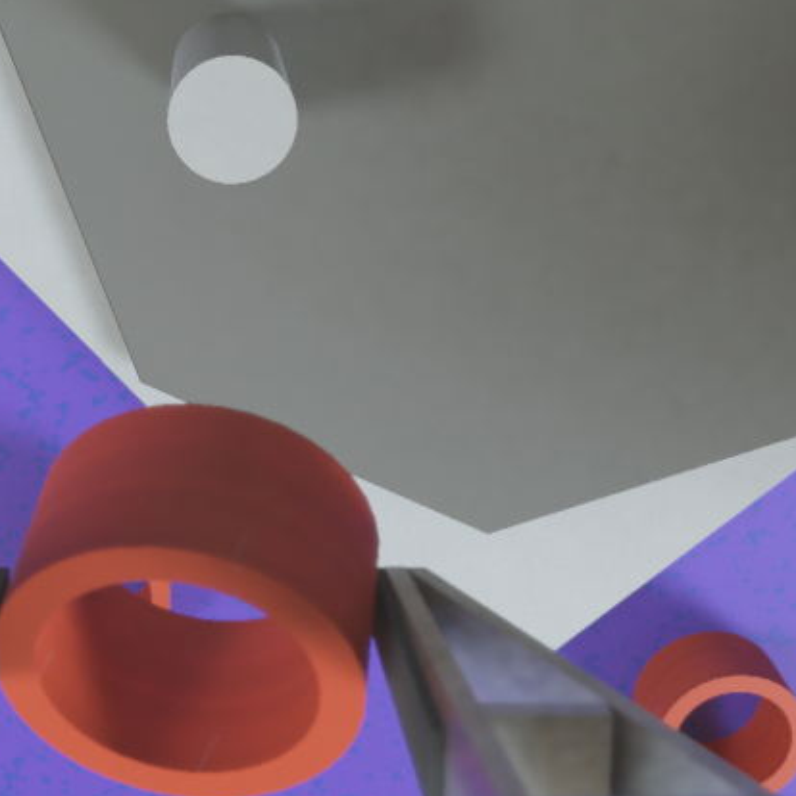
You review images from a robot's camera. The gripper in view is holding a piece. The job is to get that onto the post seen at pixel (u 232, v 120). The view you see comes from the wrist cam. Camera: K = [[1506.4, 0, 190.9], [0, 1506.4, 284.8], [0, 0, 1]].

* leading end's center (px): (208, 531)
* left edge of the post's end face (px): (167, 120)
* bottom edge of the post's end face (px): (231, 183)
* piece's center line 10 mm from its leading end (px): (187, 629)
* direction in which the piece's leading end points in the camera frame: [0.16, -0.58, 0.79]
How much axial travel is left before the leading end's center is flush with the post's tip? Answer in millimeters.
Hard to tell when looking along the axis: about 68 to 87 mm. A side view would settle it.
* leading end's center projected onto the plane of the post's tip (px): (205, 265)
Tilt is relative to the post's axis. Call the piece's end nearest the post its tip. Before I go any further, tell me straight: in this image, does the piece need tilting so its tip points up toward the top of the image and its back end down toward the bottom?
No
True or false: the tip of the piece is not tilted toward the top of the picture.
False
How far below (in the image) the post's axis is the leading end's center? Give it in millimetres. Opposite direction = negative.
18.1
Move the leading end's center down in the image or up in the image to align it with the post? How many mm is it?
up, 18.1 mm
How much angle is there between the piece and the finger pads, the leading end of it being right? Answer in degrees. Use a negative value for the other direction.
9.3
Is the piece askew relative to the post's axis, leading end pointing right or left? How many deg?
right, 9.0°
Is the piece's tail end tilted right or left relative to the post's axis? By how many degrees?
left, 9.0°
